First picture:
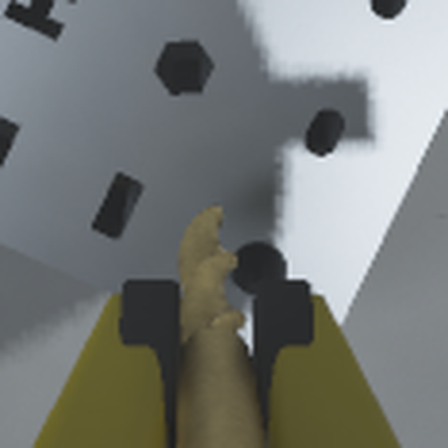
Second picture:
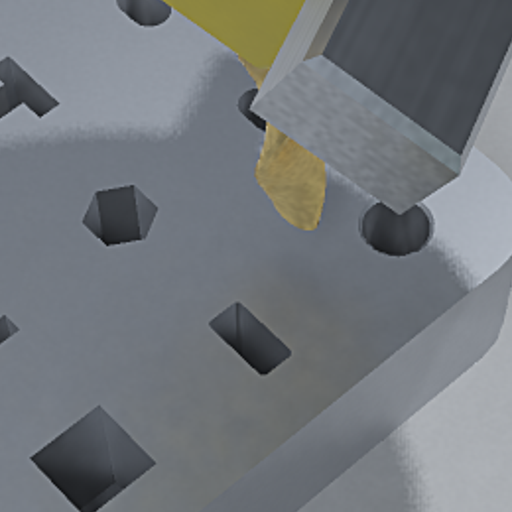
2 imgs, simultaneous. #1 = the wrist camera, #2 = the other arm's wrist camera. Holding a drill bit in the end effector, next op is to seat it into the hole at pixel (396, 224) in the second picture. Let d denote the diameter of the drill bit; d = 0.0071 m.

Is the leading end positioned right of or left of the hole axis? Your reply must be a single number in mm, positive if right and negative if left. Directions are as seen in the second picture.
-10.7
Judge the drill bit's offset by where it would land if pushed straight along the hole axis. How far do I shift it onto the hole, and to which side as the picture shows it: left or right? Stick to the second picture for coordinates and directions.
10.7 mm to the right
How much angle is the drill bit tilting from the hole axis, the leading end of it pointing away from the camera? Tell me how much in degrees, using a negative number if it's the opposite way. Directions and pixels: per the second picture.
-3
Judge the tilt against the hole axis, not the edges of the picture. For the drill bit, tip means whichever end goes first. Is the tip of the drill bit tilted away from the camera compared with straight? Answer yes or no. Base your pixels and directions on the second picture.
no
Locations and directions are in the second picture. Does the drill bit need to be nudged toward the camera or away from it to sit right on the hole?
Away from it
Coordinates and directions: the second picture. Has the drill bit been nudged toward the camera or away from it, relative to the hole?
Toward it
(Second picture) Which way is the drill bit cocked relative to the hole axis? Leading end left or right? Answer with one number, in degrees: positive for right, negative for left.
5
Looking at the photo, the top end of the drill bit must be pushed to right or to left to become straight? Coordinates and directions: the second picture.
right
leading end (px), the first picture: [205, 230]
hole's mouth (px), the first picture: [257, 270]
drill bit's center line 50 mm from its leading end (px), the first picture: [219, 416]
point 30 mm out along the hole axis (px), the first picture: [271, 394]
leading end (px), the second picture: [294, 208]
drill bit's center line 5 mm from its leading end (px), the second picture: [290, 176]
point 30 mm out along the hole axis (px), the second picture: [415, 34]
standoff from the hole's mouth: 7.6 mm
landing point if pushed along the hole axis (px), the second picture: [294, 250]
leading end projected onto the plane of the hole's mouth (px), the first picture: [205, 206]
